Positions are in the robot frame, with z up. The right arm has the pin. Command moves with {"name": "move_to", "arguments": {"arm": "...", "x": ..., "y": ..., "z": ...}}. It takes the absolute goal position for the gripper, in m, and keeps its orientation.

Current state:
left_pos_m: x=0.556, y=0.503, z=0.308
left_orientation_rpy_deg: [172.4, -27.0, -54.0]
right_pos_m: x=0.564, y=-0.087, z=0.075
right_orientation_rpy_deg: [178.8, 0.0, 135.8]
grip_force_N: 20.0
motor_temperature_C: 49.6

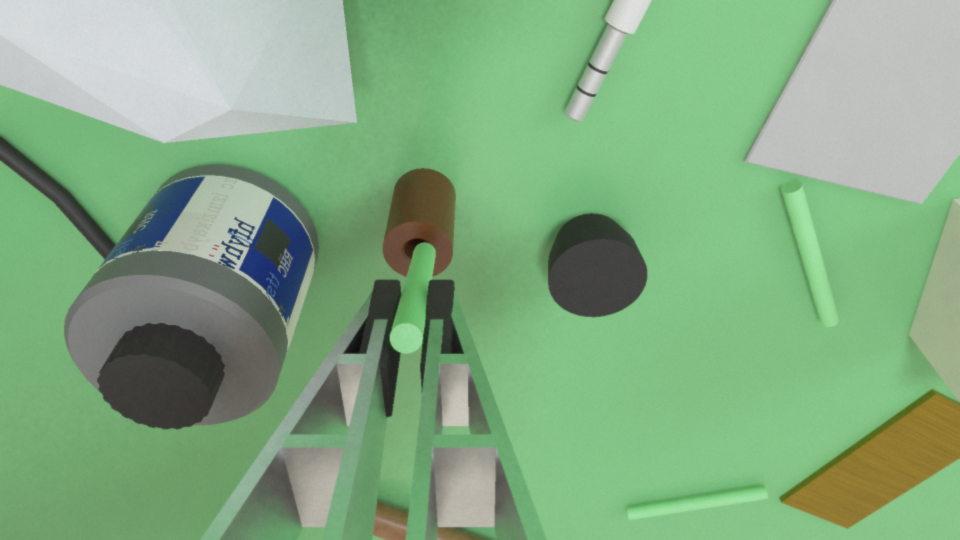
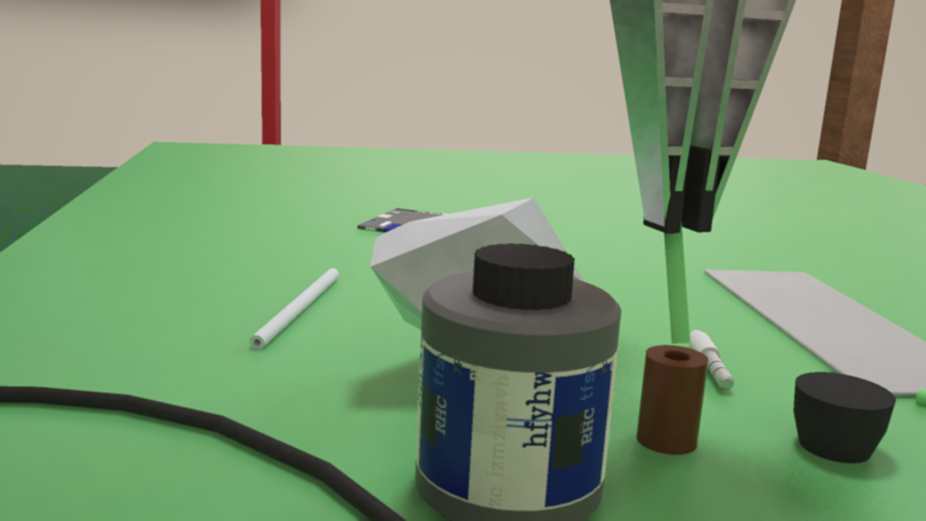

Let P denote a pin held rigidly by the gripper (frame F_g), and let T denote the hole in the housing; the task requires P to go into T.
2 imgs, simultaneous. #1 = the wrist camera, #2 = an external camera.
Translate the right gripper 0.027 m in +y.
{"name": "move_to", "arguments": {"arm": "right", "x": 0.564, "y": -0.060, "z": 0.075}}
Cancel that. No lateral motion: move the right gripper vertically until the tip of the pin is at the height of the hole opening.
{"name": "move_to", "arguments": {"arm": "right", "x": 0.564, "y": -0.087, "z": 0.071}}
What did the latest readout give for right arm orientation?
[178.8, 0.0, 135.8]
